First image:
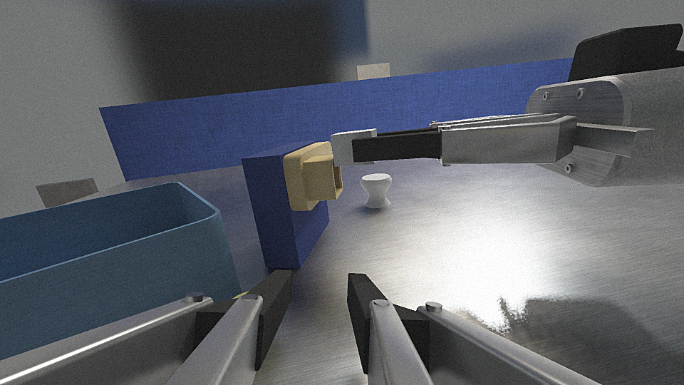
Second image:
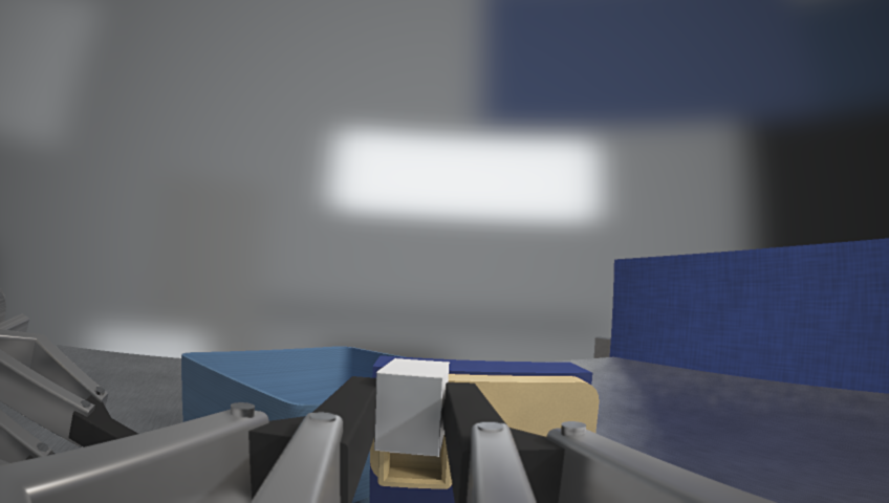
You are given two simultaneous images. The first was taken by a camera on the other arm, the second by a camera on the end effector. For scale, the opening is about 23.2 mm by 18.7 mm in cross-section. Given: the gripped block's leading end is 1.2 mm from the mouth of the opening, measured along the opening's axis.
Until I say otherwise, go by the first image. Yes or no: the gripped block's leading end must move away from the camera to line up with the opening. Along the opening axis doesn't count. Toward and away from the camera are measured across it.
Yes
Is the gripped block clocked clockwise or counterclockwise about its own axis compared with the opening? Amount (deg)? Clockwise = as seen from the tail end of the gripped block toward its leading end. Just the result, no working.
0°
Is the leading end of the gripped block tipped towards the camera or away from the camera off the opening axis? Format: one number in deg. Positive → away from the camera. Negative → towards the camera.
6
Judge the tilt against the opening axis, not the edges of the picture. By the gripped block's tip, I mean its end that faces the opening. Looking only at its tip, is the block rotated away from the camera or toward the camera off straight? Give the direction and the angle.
Away from the camera, 6°
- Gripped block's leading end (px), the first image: [336, 149]
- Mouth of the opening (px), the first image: [337, 176]
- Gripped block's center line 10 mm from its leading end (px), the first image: [349, 148]
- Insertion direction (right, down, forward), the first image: [-0.97, 0.04, 0.24]
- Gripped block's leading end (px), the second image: [420, 393]
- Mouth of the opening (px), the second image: [415, 449]
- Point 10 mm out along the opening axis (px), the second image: [415, 460]
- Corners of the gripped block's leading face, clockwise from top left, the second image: [395, 358], [449, 362], [445, 427], [392, 423]
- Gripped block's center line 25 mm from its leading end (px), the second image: [409, 411]
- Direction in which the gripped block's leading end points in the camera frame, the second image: [0.06, 0.11, 0.99]
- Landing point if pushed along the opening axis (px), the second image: [420, 392]
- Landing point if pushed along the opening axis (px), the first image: [334, 149]
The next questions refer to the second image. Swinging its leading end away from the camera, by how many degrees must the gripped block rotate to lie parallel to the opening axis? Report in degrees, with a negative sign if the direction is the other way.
-1
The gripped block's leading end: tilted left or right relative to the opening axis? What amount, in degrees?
Right, 6°
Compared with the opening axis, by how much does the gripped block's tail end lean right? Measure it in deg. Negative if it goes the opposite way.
-6
